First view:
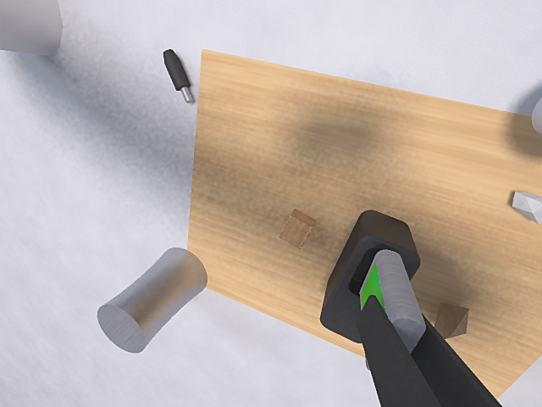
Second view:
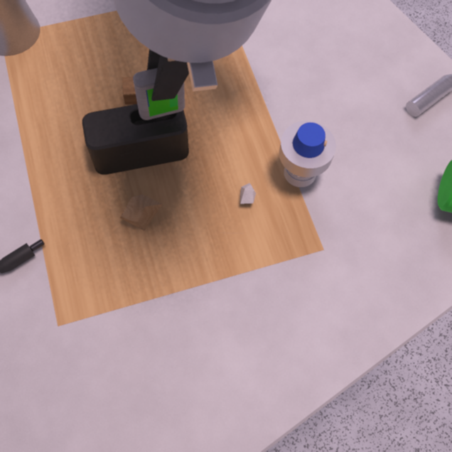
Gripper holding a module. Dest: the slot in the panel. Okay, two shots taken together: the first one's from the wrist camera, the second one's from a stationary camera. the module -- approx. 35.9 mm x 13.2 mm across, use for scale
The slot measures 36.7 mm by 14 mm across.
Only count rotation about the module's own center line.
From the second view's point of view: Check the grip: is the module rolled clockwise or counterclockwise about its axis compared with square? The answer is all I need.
counterclockwise
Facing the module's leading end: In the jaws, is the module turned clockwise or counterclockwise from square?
clockwise
